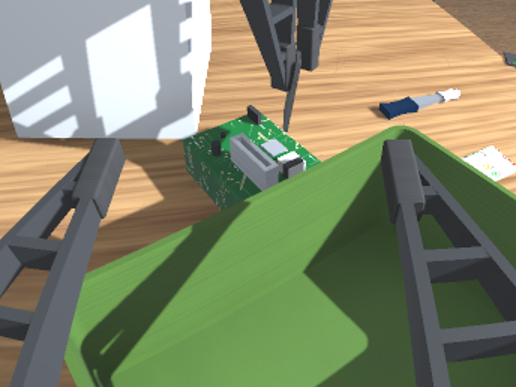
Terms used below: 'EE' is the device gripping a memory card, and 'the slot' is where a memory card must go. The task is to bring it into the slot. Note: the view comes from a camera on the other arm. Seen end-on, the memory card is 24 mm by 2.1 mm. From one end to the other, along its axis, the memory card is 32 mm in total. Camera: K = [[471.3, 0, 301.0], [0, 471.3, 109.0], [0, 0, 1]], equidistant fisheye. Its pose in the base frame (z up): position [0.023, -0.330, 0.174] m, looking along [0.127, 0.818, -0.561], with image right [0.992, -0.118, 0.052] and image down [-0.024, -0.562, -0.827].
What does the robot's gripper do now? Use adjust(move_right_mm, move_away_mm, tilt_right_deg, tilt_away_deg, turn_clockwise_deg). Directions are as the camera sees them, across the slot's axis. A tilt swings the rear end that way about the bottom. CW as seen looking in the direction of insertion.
adjust(-14.5, -11.2, -9, -13, -39)
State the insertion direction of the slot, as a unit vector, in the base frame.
[0.00, 0.00, -1.00]
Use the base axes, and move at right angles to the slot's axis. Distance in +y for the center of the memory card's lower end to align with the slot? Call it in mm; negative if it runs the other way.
-10
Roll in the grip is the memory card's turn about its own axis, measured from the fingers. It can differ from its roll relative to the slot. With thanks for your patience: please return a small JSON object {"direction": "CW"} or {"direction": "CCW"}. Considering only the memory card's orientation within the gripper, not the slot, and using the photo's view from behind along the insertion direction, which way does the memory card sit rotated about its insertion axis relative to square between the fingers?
{"direction": "CCW"}
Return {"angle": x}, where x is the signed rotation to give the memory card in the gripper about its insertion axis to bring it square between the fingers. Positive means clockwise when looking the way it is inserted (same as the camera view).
{"angle": 30}
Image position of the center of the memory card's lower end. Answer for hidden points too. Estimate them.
(285, 121)
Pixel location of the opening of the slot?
(253, 151)
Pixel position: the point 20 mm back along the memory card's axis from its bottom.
(293, 80)
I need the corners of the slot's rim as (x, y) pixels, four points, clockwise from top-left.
(236, 138), (241, 136), (271, 164), (266, 167)
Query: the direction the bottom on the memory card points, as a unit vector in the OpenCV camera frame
[-0.19, 0.92, 0.35]
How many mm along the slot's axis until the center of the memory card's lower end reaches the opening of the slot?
9 mm
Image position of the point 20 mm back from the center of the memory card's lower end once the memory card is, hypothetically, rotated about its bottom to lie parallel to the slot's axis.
(286, 84)
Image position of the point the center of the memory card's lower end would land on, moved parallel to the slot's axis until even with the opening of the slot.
(284, 136)
